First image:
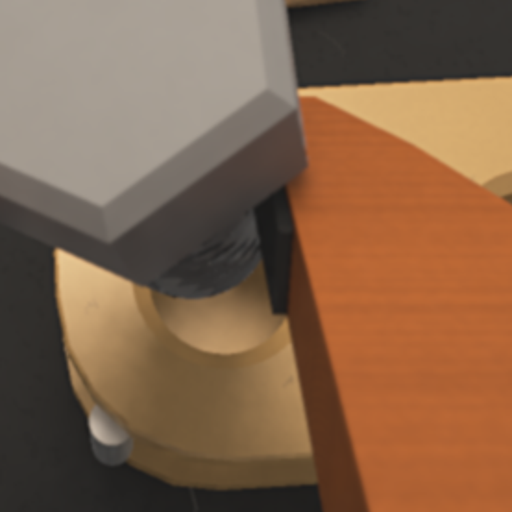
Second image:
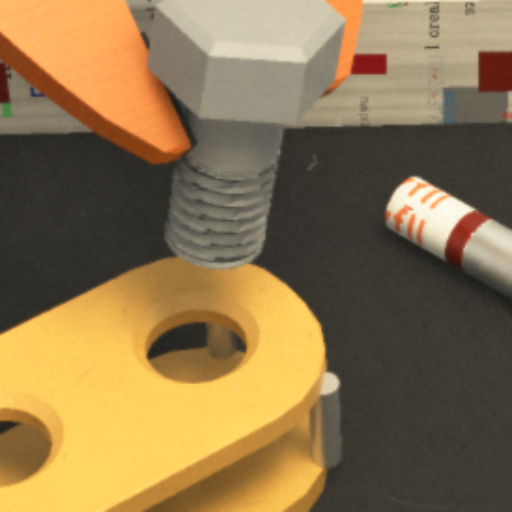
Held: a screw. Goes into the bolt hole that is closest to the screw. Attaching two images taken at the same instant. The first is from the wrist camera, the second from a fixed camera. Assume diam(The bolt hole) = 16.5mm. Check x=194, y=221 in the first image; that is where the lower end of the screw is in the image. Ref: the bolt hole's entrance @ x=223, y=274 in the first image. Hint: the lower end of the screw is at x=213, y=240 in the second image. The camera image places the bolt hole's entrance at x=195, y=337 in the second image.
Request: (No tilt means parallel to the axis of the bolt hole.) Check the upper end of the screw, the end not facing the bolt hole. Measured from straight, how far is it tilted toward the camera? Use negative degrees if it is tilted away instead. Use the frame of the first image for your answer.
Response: 3.6°

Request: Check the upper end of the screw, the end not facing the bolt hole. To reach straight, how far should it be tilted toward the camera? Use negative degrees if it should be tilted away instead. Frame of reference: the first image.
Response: -3.6°

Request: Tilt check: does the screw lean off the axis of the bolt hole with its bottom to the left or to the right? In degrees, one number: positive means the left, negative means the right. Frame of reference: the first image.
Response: -11.5
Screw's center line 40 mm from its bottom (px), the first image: x=107, y=53
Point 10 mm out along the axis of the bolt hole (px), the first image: x=230, y=249
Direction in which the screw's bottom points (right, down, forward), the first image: [0.21, 0.46, 0.86]
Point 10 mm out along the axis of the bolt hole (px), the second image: x=192, y=292
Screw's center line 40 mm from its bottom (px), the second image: x=248, y=30
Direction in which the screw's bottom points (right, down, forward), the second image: [-0.17, 0.83, 0.53]
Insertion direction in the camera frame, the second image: [0.00, 0.77, 0.63]
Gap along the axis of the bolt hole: 19.2 mm
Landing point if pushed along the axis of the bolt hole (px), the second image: x=219, y=326
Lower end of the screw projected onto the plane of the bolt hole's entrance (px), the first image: x=184, y=273

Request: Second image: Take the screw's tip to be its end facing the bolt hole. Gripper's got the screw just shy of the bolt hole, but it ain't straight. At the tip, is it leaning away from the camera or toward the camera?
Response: Toward

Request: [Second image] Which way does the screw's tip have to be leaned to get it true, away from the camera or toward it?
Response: Away
